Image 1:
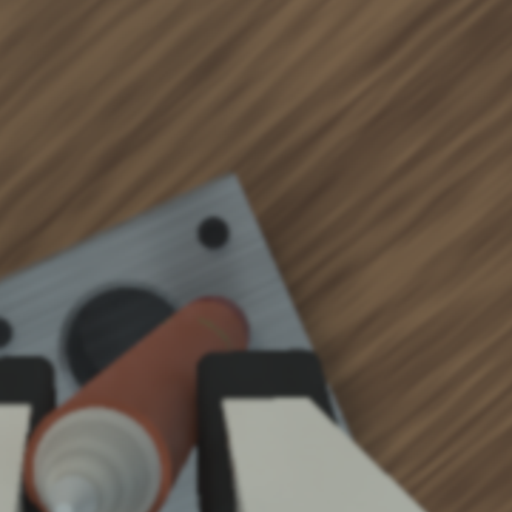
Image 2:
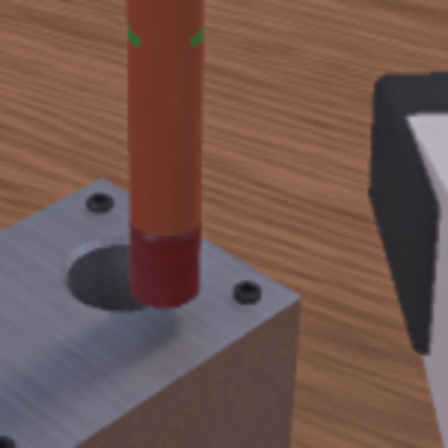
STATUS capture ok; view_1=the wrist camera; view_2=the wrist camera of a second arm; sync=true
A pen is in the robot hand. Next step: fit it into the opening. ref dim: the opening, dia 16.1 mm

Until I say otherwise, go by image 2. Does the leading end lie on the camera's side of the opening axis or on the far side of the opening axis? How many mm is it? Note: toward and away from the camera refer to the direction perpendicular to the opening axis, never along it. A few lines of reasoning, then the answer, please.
Leading end at (165, 293), opening at (121, 272)
Gap along the axis ≈ 3.6 mm
Pushed straight in, it lands at (164, 314)
Its miss has a component of 41.7 px towards the camera
Scale that way ≈ 4.39 px/mm
Offset = 41.7 / 4.39 = 9.5 mm
Final answer: 9.5 mm to the camera's side

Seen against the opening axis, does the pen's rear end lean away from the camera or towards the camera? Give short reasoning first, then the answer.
Leading end at (165, 293)
30 mm back along its center line: (165, 97)
If it were straight, that would be at (167, 106)
The difference has a component of 9.2 px away from the camera
At about 4.07 px/mm, that's 9.2 / 4.07 = 2.3 mm
Its rear end leans asin(2.3 / 30) = 4° that way, so its leading end points towards the camera
Final answer: away

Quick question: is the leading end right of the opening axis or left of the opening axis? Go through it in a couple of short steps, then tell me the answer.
Leading end at (165, 293), opening at (121, 272)
Gap along the axis ≈ 3.6 mm
Pushed straight in, it lands at (164, 314)
Its miss has a component of 43.0 px right
Scale that way ≈ 7.04 px/mm
Offset = 43.0 / 7.04 = 6.1 mm
Final answer: right
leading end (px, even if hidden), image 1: (212, 333)
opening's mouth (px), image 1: (127, 349)
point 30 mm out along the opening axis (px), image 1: (115, 379)
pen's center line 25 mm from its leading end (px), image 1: (197, 351)
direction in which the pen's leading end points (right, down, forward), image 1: [0.12, -0.17, 0.98]
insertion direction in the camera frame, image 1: [0.05, -0.19, 0.98]
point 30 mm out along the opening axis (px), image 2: (120, 92)
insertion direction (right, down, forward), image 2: [0.00, 0.83, 0.56]
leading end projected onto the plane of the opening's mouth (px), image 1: (212, 330)

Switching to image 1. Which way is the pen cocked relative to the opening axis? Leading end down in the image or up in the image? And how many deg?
1° down

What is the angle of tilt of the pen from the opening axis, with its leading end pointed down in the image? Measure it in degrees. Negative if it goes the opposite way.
1
